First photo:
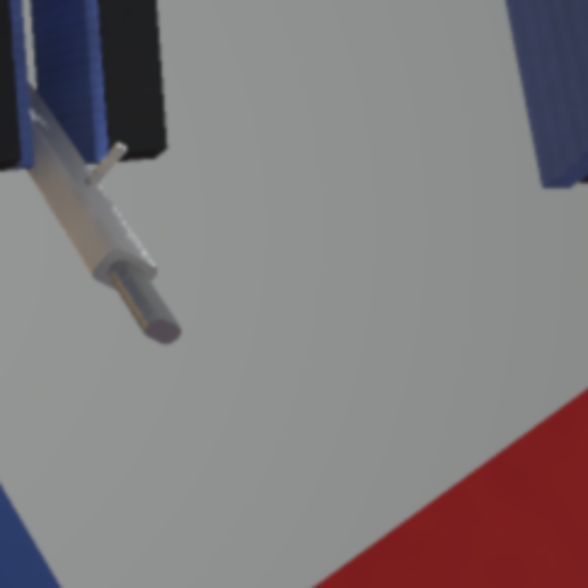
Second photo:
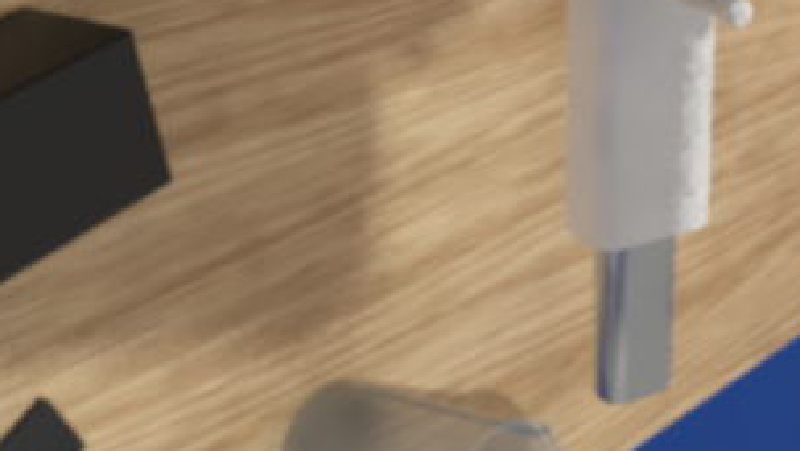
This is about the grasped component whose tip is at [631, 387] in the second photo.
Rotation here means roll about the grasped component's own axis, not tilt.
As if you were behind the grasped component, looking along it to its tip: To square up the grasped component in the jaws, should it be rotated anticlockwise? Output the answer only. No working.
no
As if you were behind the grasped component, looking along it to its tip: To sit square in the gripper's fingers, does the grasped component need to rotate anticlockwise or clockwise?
clockwise
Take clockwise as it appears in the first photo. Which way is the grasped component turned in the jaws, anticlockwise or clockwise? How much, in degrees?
clockwise, 31°
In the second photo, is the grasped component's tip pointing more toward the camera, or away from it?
away
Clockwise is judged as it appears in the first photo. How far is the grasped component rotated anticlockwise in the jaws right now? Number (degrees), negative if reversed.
-31
